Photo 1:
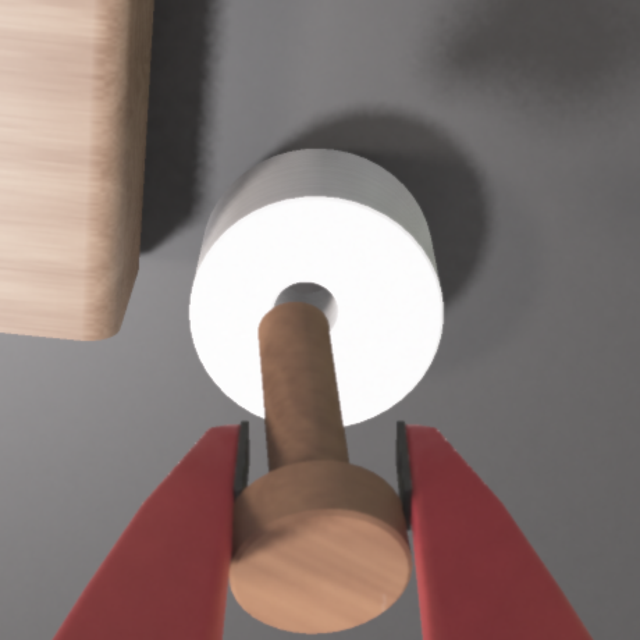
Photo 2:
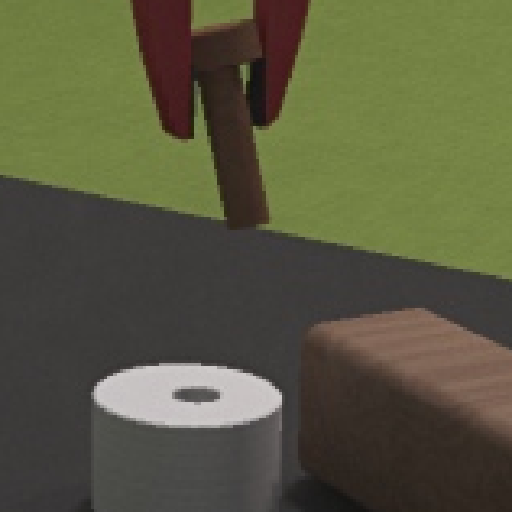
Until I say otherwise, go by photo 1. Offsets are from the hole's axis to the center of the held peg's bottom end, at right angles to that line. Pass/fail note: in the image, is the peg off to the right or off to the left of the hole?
Off to the left
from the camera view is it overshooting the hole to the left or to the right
to the left
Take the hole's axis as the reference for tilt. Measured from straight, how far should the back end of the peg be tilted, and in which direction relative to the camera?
14°, toward the camera
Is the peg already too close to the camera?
Yes
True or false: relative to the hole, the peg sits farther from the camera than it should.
False
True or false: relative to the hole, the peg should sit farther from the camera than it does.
True
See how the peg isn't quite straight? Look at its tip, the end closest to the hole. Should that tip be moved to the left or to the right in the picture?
Right
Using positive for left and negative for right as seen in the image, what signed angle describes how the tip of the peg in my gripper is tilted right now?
6°
